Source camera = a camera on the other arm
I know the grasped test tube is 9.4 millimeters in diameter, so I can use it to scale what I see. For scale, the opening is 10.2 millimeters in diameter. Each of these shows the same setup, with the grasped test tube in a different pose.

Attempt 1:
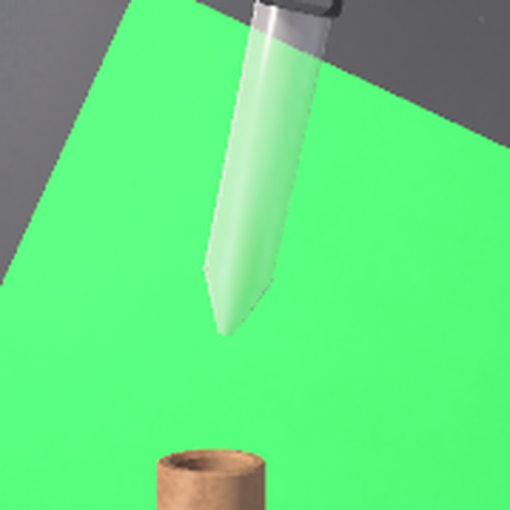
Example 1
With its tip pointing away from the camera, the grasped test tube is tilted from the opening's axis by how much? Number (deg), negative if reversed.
17

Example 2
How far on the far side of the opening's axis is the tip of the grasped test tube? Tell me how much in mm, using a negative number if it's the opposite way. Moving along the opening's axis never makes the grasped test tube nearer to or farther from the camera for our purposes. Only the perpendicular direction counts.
0.0

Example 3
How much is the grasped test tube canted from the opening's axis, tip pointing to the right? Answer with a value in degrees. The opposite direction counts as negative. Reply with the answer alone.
-11

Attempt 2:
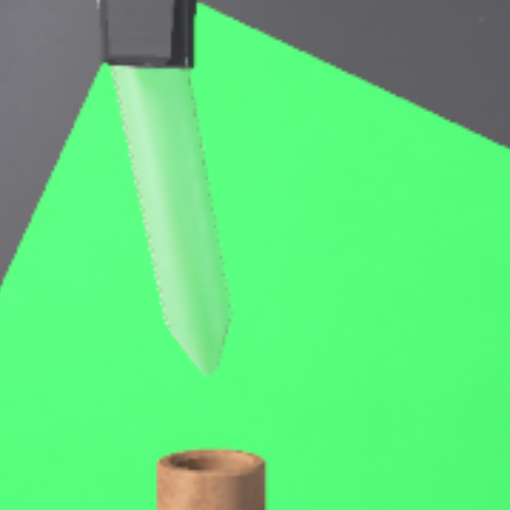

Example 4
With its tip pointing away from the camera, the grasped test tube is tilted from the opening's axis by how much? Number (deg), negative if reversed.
21

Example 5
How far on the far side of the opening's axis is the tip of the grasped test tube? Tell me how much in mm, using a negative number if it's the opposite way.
4.6

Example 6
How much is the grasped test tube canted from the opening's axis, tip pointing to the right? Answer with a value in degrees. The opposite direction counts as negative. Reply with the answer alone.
10
